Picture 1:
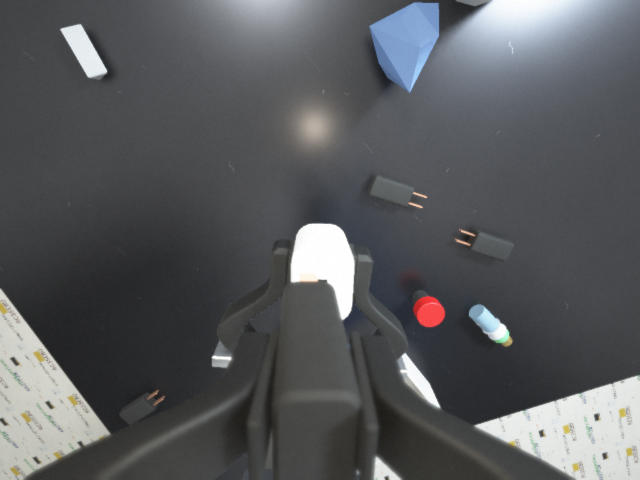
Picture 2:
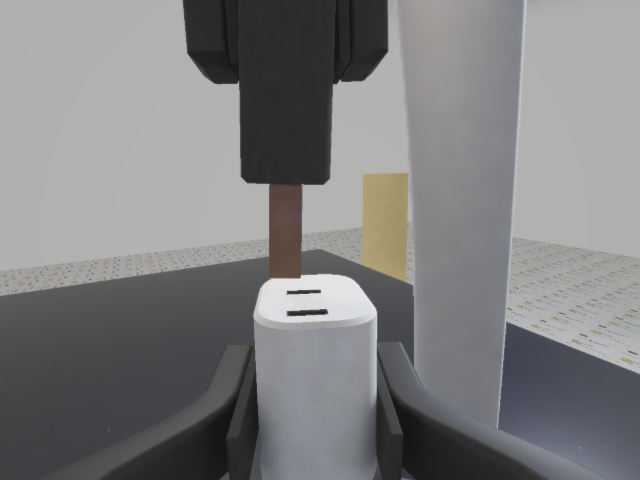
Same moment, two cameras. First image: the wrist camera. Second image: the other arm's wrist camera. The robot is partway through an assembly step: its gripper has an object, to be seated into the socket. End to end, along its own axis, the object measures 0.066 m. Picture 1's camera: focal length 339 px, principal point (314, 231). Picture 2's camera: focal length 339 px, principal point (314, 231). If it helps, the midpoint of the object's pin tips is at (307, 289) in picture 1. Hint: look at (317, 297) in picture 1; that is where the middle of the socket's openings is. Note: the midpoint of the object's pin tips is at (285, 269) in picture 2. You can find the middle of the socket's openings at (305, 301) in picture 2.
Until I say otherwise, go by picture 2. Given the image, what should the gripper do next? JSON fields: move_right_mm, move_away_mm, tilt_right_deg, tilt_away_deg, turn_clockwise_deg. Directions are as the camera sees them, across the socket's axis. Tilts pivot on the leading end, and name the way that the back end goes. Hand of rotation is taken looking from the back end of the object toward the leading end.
{"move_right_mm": 4.0, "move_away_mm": -5.5, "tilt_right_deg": -2, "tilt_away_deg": 2, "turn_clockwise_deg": 0}
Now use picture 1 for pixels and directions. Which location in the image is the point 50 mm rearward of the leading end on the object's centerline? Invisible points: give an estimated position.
(312, 387)
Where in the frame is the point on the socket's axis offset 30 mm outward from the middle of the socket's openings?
(318, 340)
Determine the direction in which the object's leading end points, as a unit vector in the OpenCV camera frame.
[-0.05, -0.29, 0.96]
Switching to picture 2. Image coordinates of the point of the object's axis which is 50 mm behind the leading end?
(287, 18)
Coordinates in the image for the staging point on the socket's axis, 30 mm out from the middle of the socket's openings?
(301, 151)
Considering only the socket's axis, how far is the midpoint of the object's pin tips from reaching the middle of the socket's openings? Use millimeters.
5.4 mm
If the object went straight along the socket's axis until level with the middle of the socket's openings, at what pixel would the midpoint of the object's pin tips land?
(286, 293)
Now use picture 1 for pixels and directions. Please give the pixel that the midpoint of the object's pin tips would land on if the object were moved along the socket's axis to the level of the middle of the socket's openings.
(307, 284)
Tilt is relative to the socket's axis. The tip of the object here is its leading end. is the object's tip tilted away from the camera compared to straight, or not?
no
